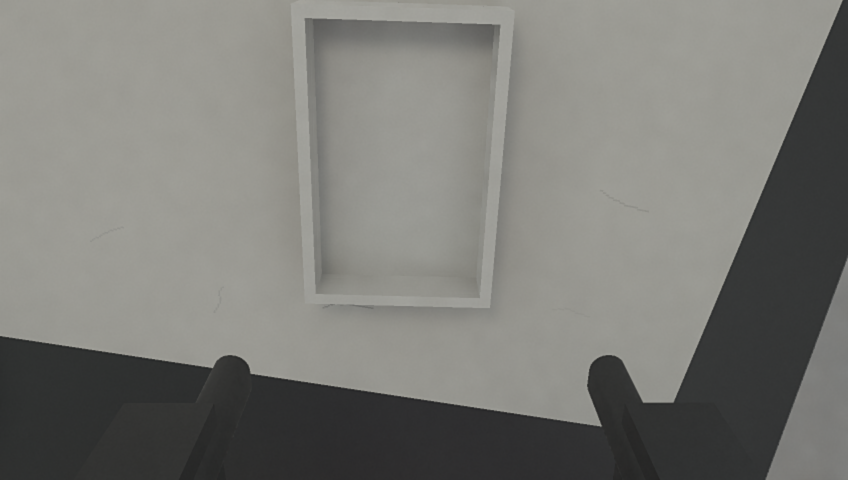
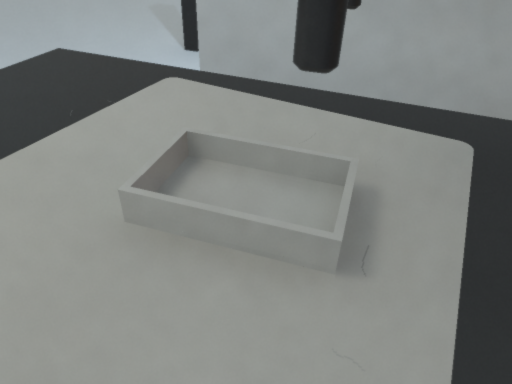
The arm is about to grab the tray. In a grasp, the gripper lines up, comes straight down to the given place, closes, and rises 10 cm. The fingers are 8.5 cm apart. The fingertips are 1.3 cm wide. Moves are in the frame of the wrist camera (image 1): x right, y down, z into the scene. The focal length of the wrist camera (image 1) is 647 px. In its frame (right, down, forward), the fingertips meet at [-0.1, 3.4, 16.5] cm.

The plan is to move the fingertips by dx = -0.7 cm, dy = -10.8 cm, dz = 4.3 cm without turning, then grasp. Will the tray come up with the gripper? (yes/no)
yes

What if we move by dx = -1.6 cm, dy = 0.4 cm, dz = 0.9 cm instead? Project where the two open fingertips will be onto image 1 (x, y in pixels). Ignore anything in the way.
[201, 381] and [518, 381]

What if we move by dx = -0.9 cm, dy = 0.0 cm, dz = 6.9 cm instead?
[277, 332] and [513, 332]

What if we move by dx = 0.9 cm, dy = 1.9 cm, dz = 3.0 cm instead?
[308, 414] and [590, 413]

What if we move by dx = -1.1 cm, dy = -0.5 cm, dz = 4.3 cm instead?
[252, 330] and [517, 330]

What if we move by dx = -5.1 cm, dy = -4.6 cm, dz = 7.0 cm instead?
[162, 205] and [396, 205]

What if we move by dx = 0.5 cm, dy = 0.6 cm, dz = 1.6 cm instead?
[285, 382] and [589, 382]

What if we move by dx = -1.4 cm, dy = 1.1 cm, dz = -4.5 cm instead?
[110, 479] and [569, 479]
